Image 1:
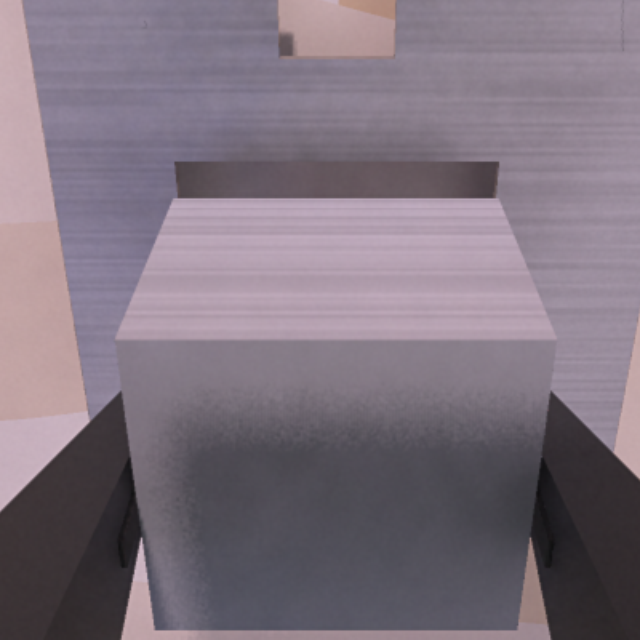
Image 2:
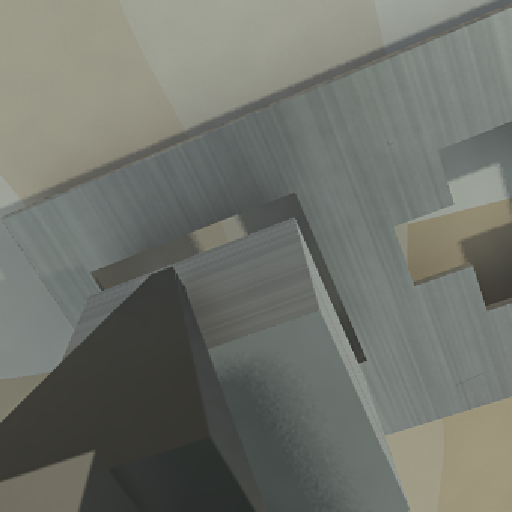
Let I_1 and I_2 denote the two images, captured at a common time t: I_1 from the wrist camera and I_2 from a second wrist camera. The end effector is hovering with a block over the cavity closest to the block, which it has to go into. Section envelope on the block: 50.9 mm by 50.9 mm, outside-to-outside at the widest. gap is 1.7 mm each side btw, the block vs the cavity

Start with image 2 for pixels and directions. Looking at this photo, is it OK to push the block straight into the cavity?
Yes. It's lined up and straight, so push it straight in.

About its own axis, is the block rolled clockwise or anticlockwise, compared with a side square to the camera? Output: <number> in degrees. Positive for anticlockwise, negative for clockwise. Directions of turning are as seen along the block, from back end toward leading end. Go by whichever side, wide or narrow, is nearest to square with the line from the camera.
22.4
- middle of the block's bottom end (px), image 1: (336, 329)
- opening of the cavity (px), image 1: (336, 295)
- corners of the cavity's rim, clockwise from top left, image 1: (174, 161), (499, 161), (476, 410), (196, 410)
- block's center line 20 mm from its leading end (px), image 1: (336, 428)
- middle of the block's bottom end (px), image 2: (233, 341)
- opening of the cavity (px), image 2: (234, 318)
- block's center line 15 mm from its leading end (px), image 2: (234, 391)
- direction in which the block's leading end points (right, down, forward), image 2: [0.00, -0.35, 0.94]
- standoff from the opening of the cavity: 8.3 mm
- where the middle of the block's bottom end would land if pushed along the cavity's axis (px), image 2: (232, 318)
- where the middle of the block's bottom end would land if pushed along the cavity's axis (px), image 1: (335, 296)

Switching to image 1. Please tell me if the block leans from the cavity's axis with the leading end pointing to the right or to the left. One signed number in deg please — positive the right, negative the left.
0.0
